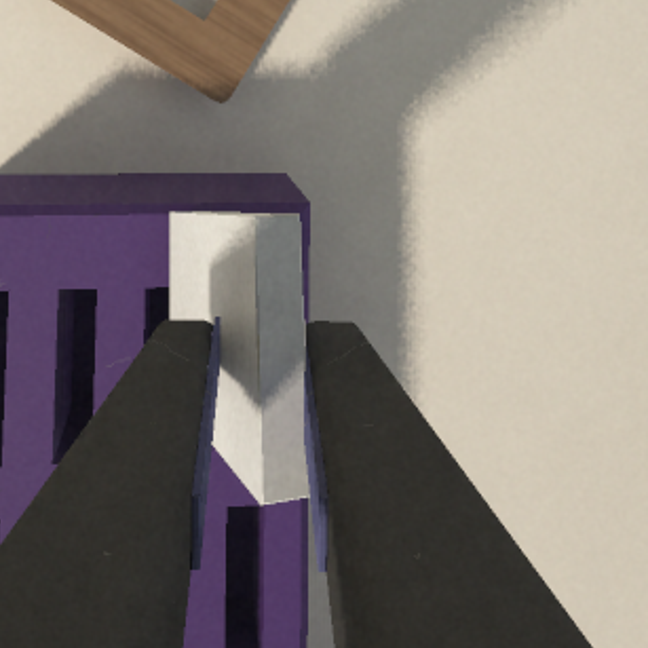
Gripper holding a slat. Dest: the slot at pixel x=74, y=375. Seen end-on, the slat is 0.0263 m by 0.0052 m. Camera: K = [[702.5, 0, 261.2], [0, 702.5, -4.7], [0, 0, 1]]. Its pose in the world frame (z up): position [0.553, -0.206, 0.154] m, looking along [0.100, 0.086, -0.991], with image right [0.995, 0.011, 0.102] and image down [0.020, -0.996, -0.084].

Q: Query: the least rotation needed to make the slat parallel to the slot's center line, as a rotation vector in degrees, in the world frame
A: [11, -12, 0]
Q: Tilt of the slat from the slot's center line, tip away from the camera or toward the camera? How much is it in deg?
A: Away, 14°
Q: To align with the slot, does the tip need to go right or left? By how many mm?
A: Left, 15 mm
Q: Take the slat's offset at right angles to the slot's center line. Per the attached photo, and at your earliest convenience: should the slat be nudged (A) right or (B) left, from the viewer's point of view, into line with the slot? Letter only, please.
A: B
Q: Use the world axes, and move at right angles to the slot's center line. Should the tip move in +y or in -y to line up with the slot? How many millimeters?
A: -y, 13 mm
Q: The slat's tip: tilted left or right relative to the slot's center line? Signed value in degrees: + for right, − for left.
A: -10
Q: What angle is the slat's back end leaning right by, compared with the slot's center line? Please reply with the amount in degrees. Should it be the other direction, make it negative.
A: 10
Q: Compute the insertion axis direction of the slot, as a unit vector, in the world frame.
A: [0.00, 0.00, -1.00]
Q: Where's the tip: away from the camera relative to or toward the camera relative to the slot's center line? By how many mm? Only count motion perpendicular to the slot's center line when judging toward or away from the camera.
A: Toward, 17 mm
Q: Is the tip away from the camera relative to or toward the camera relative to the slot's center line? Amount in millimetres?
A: Toward, 17 mm
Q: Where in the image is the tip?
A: (185, 297)
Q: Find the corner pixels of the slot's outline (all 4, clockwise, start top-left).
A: (58, 289), (97, 288), (91, 462), (52, 464)
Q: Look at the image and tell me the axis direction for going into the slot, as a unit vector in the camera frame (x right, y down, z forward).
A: [-0.10, 0.08, 0.99]
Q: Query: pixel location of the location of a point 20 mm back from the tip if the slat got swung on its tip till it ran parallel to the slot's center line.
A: (184, 348)
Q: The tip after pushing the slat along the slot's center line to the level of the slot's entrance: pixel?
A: (185, 287)
